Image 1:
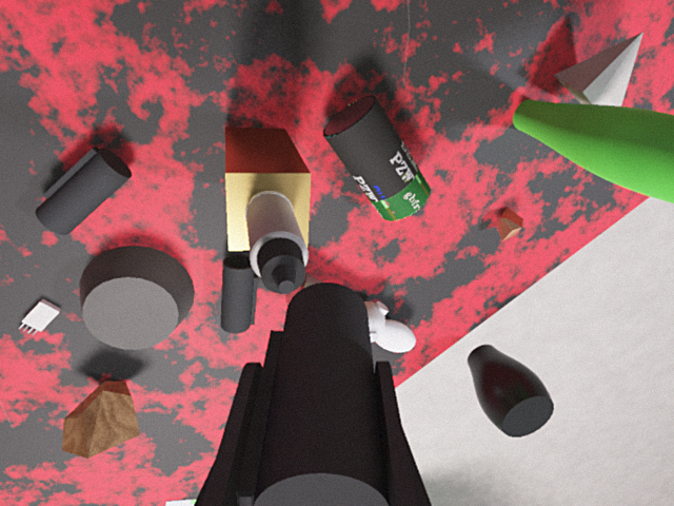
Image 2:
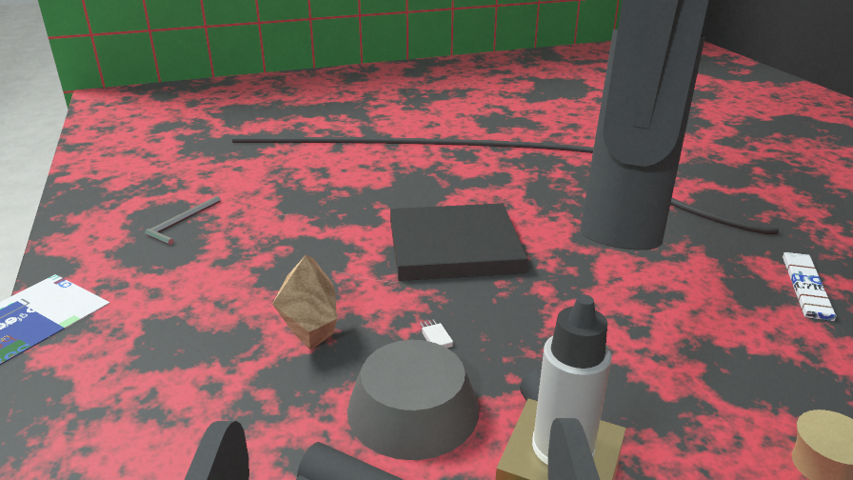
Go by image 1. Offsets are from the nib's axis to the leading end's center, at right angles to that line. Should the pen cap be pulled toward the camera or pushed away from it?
pushed

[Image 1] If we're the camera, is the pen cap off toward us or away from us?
toward us

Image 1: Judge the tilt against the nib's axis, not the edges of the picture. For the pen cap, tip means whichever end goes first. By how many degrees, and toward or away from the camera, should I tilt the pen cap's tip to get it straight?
3 degrees, toward the camera.

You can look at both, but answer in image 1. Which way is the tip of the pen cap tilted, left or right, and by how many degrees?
Right, 13 degrees

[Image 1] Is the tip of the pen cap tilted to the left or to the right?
The tip is tilted to the right.

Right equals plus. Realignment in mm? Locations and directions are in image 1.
-7.7 mm

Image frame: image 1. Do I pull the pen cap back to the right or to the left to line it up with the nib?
left

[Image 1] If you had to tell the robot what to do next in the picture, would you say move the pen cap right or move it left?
I'd say move it left.
